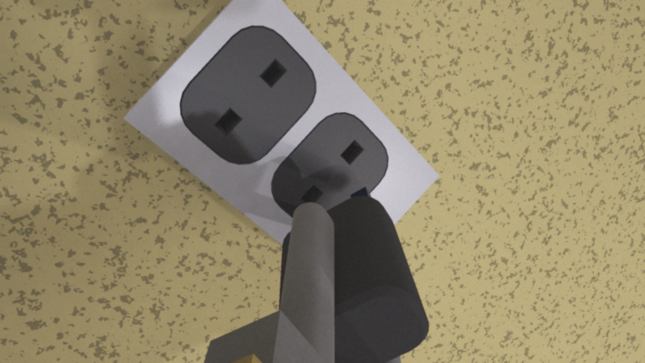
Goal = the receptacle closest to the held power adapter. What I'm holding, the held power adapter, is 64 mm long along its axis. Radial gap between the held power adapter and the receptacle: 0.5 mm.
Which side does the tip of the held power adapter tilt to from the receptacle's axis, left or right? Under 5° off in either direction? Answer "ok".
right
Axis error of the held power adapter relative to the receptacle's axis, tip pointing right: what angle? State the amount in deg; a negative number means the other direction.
14
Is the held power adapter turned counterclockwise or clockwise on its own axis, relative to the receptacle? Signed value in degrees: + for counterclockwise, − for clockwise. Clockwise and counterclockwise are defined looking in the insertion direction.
-12
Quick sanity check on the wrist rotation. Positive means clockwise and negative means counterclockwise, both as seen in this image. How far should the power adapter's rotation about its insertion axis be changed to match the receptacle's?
-12°
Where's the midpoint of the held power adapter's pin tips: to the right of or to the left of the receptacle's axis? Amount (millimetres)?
left, 0.5 mm
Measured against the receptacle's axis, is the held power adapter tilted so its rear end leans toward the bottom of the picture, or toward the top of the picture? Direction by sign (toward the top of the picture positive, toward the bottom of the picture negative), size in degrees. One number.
-10
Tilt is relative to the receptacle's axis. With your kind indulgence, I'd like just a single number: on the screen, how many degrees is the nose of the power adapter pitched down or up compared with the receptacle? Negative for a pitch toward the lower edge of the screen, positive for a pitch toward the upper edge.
+10°
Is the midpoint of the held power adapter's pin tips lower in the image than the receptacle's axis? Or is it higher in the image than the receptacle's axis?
lower
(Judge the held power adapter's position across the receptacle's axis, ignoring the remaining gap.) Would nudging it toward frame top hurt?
No
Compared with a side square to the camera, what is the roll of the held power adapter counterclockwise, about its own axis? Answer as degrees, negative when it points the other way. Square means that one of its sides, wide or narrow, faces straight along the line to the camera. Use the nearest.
23
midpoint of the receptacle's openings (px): (331, 174)
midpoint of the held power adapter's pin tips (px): (334, 208)
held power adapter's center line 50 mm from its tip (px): (347, 303)
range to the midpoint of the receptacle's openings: 16.4 cm
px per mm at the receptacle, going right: 2.6
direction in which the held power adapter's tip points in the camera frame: [-0.05, -0.44, 0.89]
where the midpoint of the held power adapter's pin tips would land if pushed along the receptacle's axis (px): (330, 204)
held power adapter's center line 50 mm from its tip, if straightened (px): (395, 271)
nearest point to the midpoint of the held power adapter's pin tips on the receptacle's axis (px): (335, 177)
